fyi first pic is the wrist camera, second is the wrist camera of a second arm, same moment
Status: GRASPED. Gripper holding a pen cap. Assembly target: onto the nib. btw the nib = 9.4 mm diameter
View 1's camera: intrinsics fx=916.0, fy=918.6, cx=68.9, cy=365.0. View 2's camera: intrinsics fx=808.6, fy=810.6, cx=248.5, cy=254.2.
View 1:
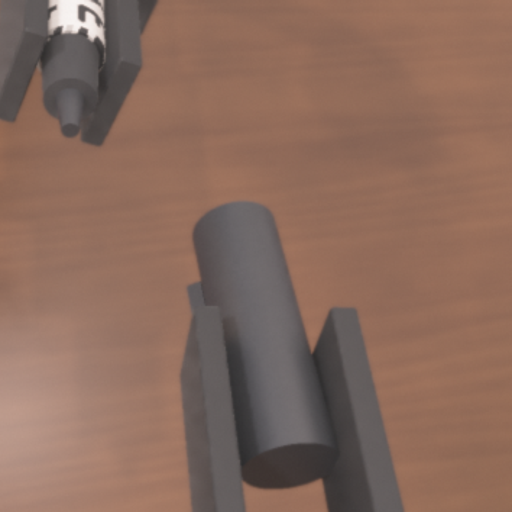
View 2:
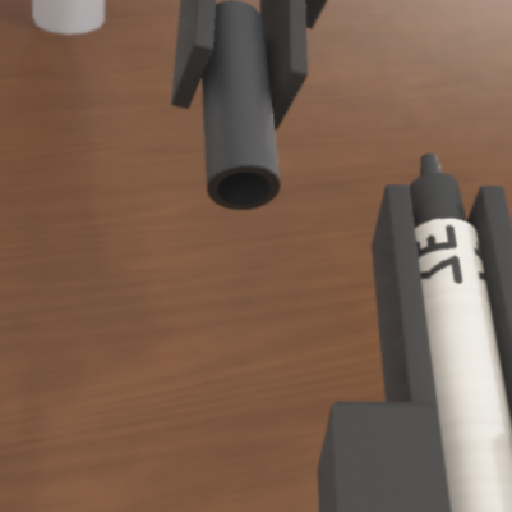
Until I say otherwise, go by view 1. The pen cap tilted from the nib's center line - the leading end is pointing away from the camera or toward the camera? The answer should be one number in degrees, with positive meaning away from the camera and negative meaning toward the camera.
-1

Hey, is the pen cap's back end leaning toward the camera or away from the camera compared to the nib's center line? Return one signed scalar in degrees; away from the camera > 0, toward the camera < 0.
1

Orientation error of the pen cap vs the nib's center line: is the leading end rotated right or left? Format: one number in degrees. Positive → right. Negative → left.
-4

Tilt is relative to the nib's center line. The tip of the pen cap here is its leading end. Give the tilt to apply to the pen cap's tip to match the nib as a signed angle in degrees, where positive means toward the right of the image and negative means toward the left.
+4°

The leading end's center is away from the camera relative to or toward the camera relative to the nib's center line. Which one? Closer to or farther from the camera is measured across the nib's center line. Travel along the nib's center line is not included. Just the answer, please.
away

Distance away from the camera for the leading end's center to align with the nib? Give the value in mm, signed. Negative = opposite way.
-24.4
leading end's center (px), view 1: (233, 229)
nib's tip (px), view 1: (70, 130)
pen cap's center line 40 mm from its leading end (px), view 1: (282, 435)
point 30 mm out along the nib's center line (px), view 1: (71, 285)
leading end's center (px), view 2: (243, 189)
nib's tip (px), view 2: (428, 158)
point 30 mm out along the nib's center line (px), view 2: (411, 42)
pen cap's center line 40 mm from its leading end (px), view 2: (232, 42)
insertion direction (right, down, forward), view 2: [-0.01, 0.83, -0.56]
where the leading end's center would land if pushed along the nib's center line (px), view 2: (243, 191)
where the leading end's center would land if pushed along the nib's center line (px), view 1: (232, 226)

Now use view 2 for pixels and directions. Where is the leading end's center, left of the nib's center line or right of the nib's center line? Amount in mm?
left, 34.1 mm

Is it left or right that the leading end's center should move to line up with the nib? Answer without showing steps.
right
